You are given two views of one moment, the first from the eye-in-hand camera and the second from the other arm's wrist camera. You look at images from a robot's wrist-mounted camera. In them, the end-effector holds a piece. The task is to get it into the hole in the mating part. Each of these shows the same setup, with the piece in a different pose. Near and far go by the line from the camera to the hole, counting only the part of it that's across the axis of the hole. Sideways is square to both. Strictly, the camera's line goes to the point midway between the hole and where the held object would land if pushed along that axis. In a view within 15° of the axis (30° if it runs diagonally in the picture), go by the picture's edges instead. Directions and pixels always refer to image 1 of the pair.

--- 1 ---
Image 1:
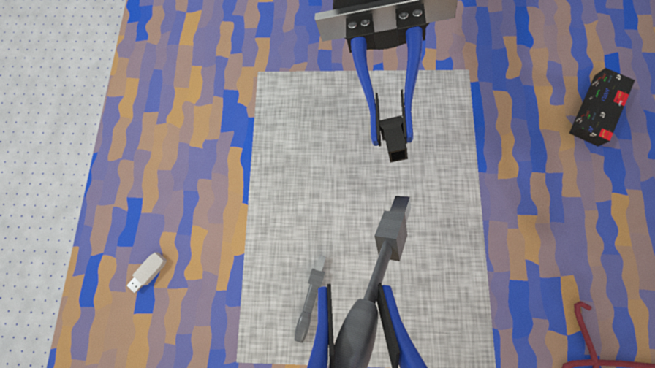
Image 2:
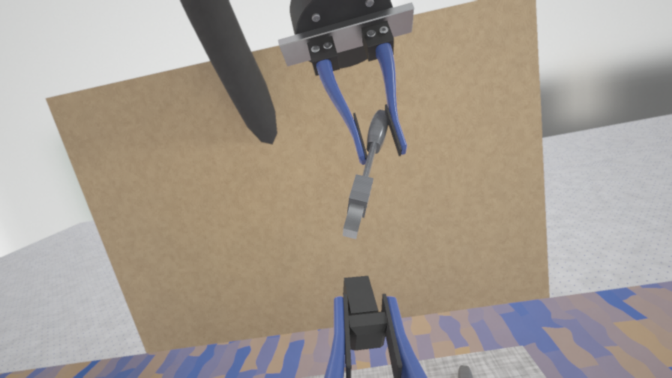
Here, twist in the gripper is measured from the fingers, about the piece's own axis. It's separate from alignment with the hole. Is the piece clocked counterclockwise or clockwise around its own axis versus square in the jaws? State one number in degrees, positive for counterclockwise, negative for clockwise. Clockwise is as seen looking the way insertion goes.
14
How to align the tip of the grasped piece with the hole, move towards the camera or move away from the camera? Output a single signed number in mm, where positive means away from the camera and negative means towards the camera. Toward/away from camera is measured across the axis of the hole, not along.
1
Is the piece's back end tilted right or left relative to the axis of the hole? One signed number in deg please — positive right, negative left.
-21
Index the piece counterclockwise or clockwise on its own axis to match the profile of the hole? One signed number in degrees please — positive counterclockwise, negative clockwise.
-2
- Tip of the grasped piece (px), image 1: x=403, y=201
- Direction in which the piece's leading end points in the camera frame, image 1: [0.39, -0.62, 0.68]

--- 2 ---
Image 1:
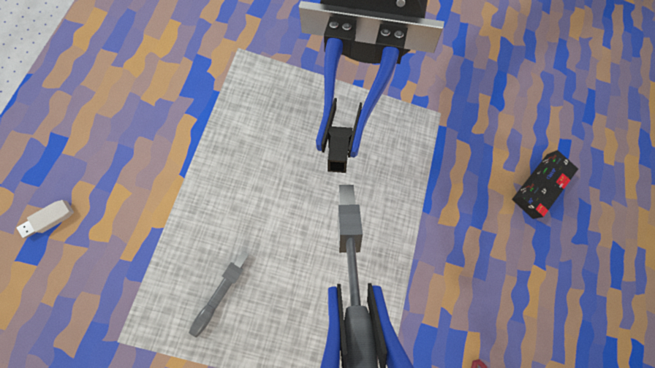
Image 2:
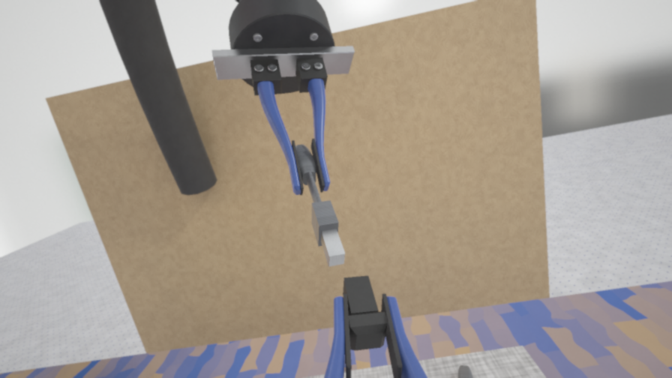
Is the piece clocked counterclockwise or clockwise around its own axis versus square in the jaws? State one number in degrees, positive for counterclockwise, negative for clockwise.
0
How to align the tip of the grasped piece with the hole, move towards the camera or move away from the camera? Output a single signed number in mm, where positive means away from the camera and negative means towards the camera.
0
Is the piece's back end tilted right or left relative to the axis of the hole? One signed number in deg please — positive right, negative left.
7
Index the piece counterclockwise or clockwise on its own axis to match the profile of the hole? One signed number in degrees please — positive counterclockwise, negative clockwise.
0
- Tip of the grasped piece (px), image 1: x=345, y=189
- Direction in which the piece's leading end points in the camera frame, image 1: [-0.03, -0.74, 0.67]

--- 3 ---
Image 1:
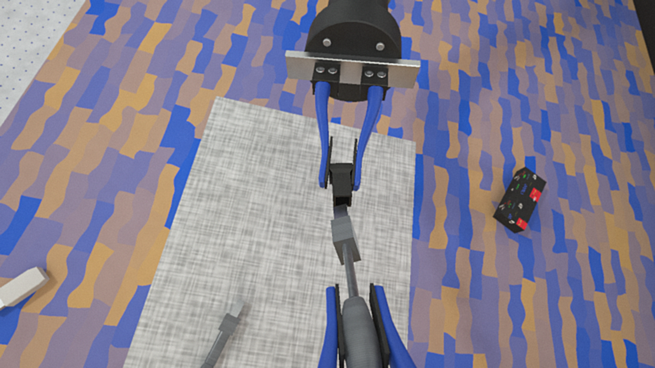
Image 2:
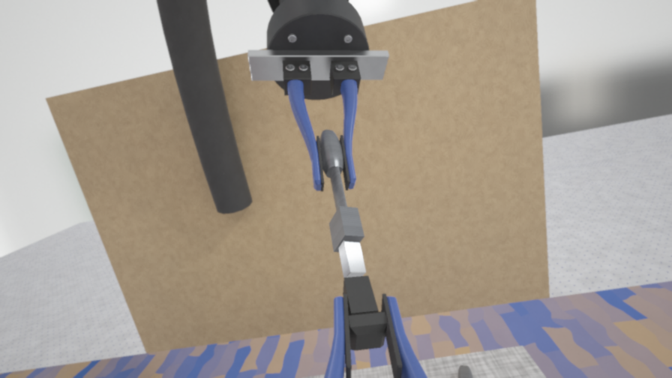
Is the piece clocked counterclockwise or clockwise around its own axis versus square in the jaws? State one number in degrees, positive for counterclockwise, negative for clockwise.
16
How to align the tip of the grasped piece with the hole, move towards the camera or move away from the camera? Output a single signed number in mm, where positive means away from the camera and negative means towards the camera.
-1
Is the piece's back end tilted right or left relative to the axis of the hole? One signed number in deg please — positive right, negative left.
3
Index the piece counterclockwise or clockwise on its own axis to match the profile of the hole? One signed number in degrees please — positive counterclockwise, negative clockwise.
-16
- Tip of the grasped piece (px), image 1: x=341, y=210
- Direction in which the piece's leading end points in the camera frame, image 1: [-0.05, -0.51, 0.86]

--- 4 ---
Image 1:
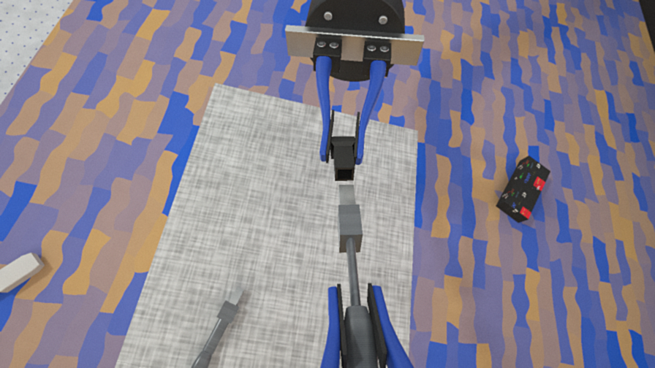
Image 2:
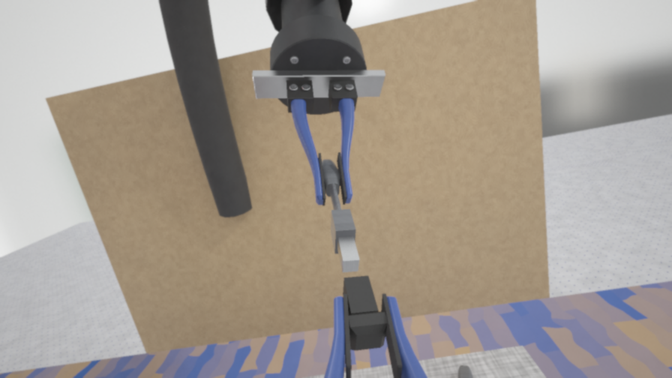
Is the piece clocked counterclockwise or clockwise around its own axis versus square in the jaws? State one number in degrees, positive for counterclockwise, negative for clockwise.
0
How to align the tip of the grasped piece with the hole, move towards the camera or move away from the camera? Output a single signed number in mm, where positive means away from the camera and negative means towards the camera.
0
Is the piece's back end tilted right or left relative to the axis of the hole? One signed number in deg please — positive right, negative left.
0
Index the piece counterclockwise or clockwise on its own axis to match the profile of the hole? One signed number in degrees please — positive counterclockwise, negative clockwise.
0
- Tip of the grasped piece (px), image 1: x=345, y=189
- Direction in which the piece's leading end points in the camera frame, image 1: [-0.03, -0.74, 0.67]

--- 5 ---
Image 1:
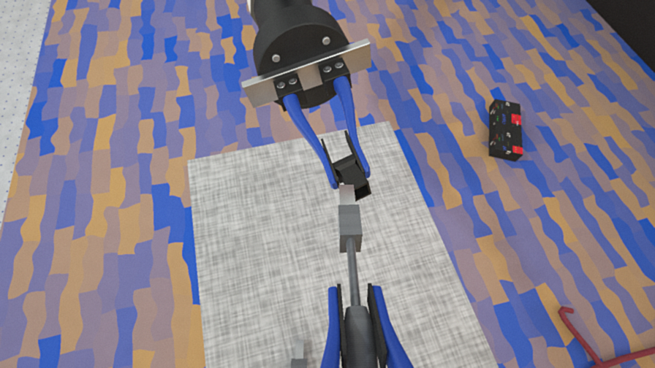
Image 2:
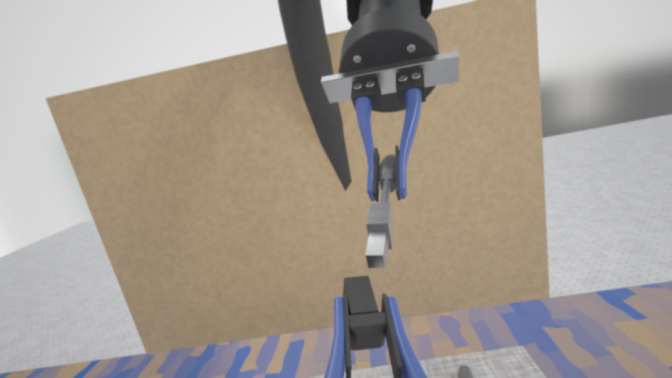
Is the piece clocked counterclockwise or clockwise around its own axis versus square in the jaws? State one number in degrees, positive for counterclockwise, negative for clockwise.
1
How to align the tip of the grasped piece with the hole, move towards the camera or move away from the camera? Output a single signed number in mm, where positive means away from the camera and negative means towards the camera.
11
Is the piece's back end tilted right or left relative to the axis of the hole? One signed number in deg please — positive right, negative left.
-20
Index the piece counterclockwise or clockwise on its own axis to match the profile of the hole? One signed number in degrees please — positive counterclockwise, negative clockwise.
14
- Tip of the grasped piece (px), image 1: x=345, y=189
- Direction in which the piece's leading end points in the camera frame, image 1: [-0.03, -0.74, 0.67]
